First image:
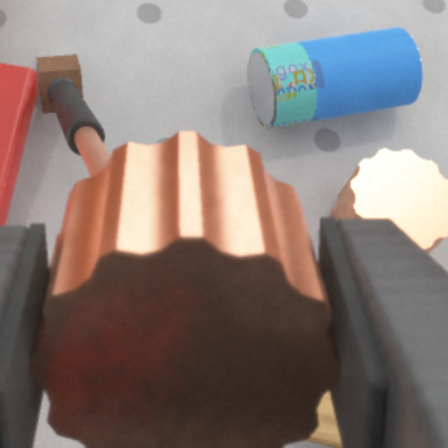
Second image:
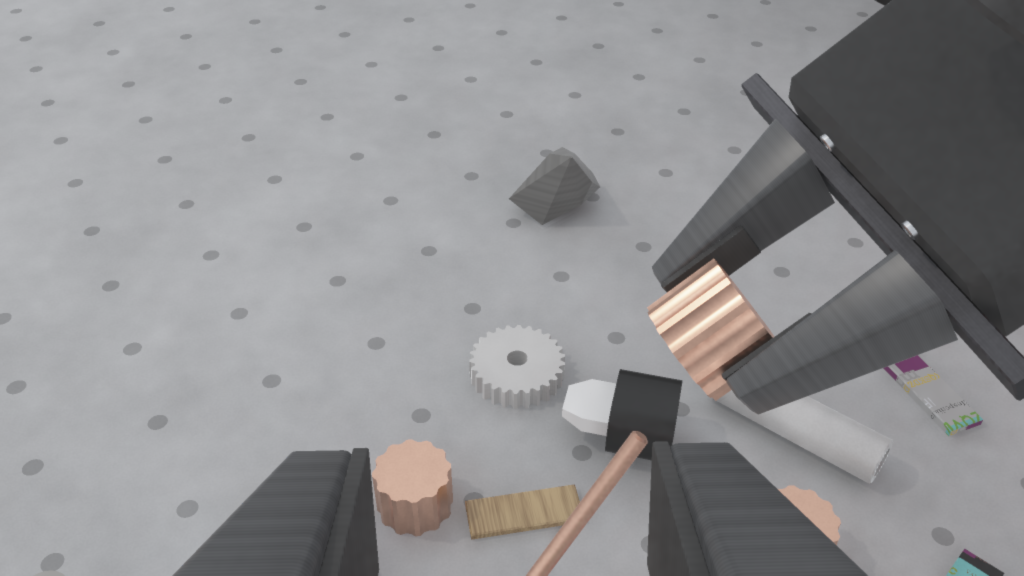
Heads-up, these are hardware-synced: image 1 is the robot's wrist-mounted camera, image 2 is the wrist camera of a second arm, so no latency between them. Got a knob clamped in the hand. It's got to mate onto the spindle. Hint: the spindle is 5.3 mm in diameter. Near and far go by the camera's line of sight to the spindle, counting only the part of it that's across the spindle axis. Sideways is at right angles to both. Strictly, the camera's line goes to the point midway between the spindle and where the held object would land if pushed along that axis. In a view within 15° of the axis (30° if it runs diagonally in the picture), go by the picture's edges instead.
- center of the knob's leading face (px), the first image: (183, 245)
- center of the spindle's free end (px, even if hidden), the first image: (124, 210)
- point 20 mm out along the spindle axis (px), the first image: (144, 250)
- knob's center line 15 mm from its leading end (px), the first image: (184, 321)
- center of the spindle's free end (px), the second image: (641, 435)
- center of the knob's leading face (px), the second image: (681, 353)
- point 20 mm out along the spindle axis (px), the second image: (682, 380)
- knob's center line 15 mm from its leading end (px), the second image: (726, 321)
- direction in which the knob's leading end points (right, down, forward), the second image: [-0.77, 0.60, 0.21]
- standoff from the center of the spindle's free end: 26.1 mm
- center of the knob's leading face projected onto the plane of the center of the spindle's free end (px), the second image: (628, 425)
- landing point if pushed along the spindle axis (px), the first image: (148, 194)
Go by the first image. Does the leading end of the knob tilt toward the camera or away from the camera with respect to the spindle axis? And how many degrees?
9° toward
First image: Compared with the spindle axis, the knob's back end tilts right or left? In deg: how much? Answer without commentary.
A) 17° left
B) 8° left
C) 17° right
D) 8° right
A
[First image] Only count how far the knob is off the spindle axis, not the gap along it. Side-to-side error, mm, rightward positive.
4.5 mm
